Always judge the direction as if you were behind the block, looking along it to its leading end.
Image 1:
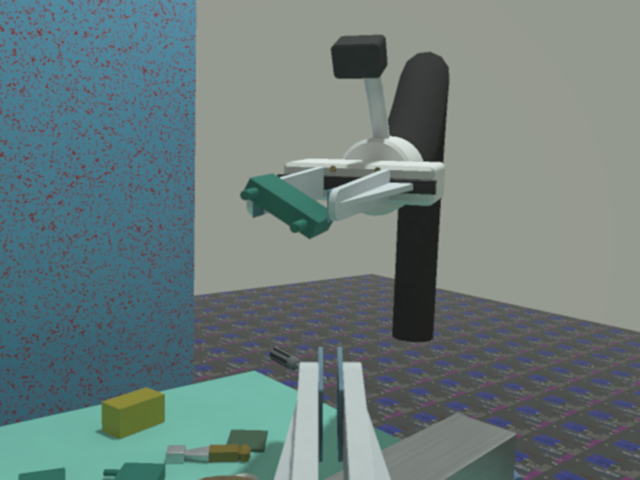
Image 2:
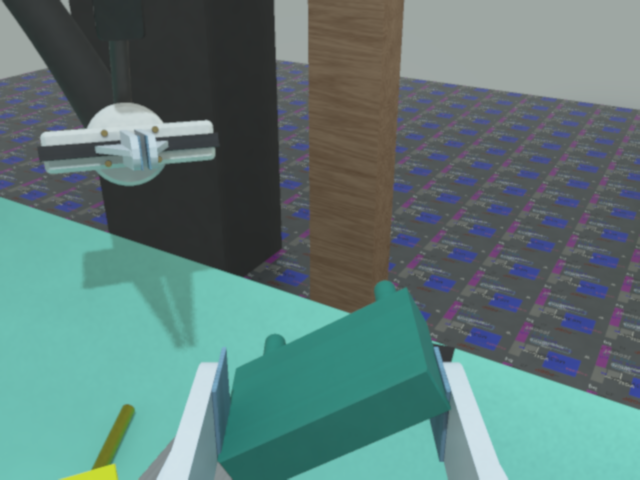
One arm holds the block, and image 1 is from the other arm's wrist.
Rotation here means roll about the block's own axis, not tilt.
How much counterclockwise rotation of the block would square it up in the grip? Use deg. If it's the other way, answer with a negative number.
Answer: -29
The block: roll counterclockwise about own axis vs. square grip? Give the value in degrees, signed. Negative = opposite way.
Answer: +29
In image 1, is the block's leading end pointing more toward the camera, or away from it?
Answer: Toward
